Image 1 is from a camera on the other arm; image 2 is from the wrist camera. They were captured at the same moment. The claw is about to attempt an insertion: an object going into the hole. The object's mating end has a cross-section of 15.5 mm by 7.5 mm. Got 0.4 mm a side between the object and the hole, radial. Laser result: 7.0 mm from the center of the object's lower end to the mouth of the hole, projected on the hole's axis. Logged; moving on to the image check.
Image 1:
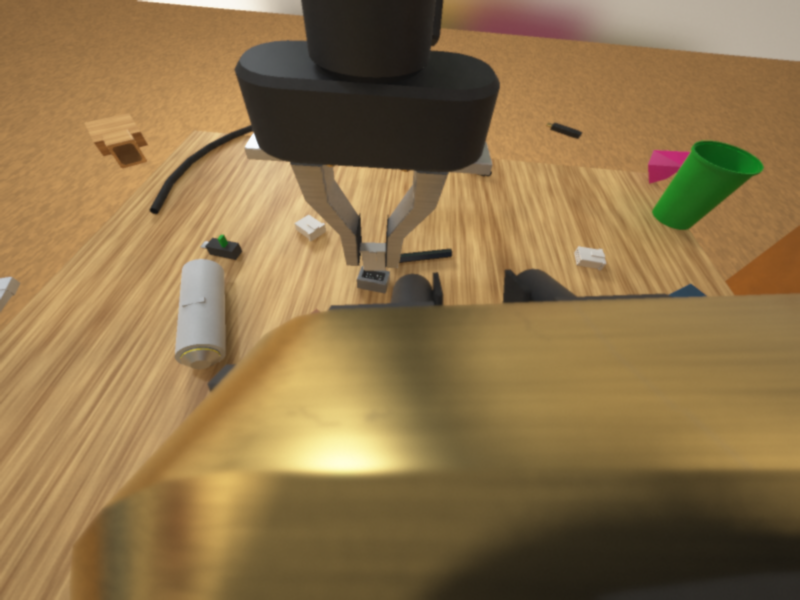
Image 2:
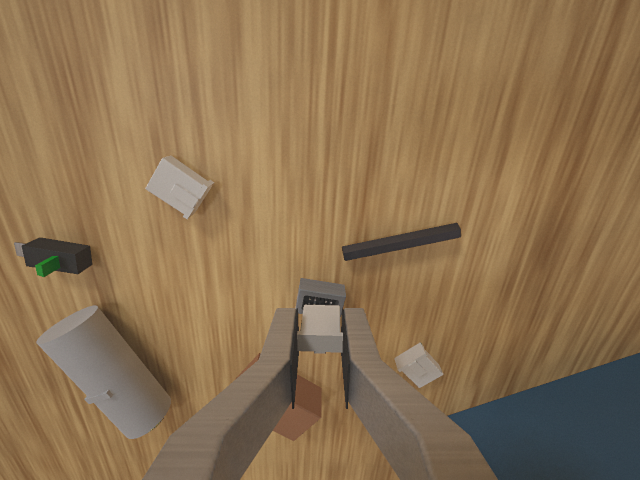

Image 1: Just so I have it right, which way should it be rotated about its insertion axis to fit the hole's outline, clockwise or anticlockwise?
Clockwise
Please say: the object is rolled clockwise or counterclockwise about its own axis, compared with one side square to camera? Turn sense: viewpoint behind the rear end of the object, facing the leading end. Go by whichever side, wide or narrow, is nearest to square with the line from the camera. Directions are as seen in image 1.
clockwise
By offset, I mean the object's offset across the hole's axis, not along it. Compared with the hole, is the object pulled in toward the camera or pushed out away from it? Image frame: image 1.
Pushed out
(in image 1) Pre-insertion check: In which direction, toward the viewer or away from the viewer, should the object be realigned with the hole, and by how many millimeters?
Toward the viewer, 1.6 mm
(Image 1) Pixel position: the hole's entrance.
(373, 275)
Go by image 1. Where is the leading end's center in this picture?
(374, 266)
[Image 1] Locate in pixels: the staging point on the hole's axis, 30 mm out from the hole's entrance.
(373, 244)
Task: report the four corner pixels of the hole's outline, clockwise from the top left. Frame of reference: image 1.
(364, 268), (385, 273), (383, 281), (361, 277)
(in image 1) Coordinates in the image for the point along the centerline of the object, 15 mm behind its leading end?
(373, 251)
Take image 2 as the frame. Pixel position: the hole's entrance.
(320, 305)
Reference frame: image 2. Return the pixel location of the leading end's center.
(321, 311)
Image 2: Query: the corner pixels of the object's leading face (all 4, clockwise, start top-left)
(303, 304), (340, 305), (339, 319), (304, 318)
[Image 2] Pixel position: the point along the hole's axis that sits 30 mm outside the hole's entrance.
(320, 354)
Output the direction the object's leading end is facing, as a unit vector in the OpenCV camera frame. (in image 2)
[0.04, -0.40, 0.92]
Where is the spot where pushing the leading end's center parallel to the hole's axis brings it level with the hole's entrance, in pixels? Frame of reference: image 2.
(321, 302)
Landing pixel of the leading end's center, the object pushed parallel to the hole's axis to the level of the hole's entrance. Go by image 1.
(374, 273)
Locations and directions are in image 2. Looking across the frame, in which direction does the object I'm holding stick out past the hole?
To the right.
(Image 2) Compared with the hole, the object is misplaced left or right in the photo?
Right
